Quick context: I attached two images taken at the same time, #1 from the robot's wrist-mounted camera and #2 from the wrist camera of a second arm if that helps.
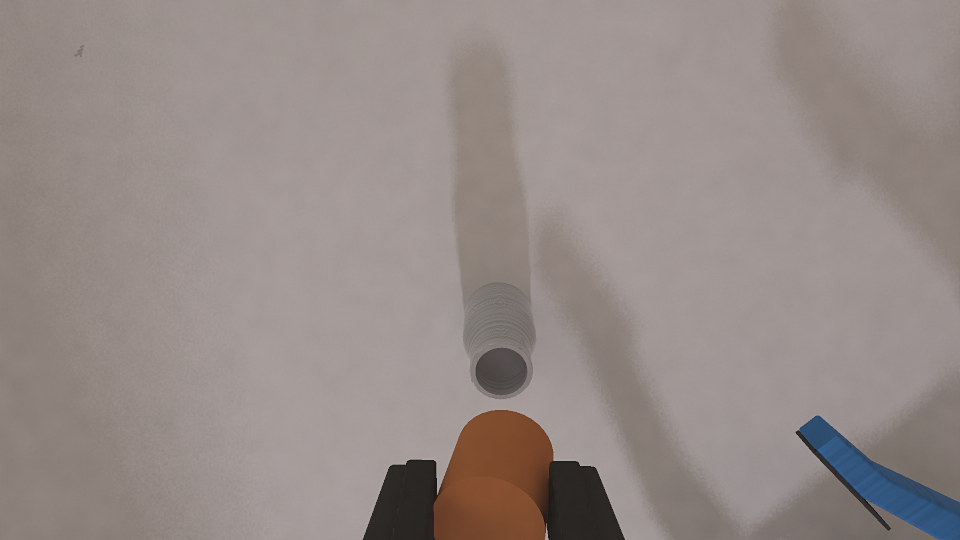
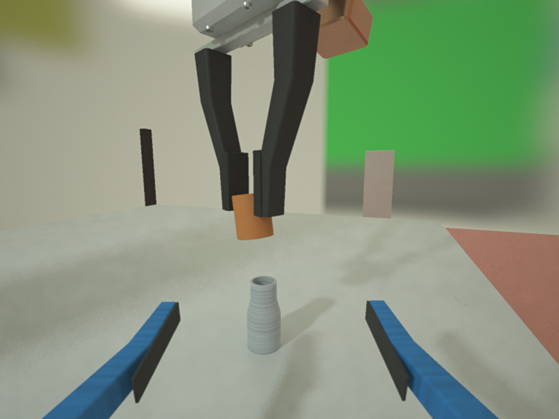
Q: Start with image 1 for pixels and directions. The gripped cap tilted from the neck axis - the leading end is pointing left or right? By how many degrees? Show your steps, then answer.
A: Leading end at (504, 452)
20 mm back along its center line: (492, 505)
If it were straight, that would be at (507, 506)
The difference has a component of 15.3 px left
At about 4.84 px/mm, that's 15.3 / 4.84 = 3.2 mm
Its back end leans asin(3.2 / 20) = 9° that way, so its leading end points right
=> right, 9°
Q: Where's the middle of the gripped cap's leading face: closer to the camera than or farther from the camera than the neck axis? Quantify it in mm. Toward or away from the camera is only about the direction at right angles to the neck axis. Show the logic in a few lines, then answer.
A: Image 1: leading end at (504, 452), neck at (501, 371)
Image 2: leading end at (255, 236), neck at (263, 280)
Let g be the gap along the axis, d the offset away from image 1's camera, and s the offset to the right in image 1
s ≈ -0.2 mm
In image 1 it looks 18.9 mm out along the axis: 0.43 g + 0.9 d = 18.9
In image 2 it looks 26.7 mm out along the axis: 0.92 g - 0.27 d - 0.27 s = 26.7
Solving: g = 30.8 mm, d = 6.3 mm
=> farther, 6.3 mm
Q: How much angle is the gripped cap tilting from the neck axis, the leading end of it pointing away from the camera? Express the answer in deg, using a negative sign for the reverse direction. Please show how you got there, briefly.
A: Leading end at (504, 452)
20 mm back along its center line: (492, 505)
If it were straight, that would be at (507, 506)
The difference has a component of 0.8 px closer to the camera
At about 4.13 px/mm, that's 0.8 / 4.13 = 0.2 mm
Its back end leans asin(0.2 / 20) = 1° that way, so its leading end points farther from the camera
=> 1
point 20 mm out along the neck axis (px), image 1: (503, 406)
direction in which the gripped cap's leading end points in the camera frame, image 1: [0.17, -0.29, 0.94]
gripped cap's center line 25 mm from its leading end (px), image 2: (250, 196)
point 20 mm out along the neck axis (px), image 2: (263, 251)
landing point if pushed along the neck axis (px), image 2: (256, 283)
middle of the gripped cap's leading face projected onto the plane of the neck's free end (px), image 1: (501, 392)
